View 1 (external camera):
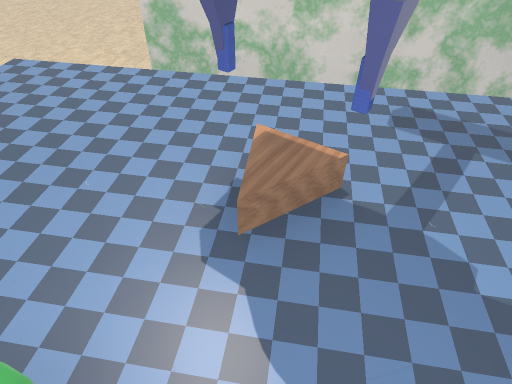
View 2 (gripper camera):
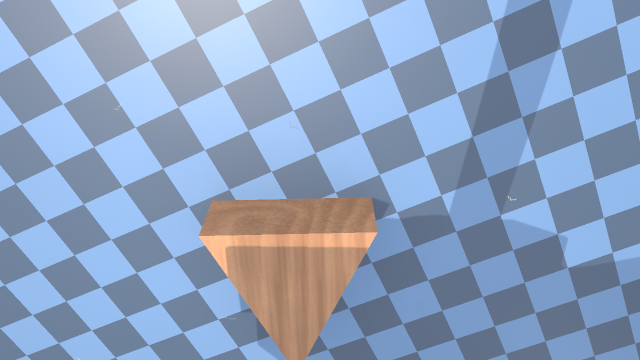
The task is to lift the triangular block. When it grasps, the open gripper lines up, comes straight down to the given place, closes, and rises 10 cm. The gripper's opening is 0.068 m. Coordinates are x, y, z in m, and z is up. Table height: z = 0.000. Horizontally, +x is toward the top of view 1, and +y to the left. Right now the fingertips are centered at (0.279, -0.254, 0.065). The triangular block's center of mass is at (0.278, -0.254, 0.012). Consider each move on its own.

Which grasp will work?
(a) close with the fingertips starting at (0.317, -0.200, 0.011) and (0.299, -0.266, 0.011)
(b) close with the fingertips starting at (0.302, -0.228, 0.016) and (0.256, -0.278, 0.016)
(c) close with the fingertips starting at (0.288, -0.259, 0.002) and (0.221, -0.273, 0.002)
(b)

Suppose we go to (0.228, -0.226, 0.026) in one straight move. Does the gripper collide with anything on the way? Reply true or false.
false

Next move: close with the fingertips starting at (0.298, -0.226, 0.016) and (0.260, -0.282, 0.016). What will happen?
It's held firmly, and lifts cleanly.
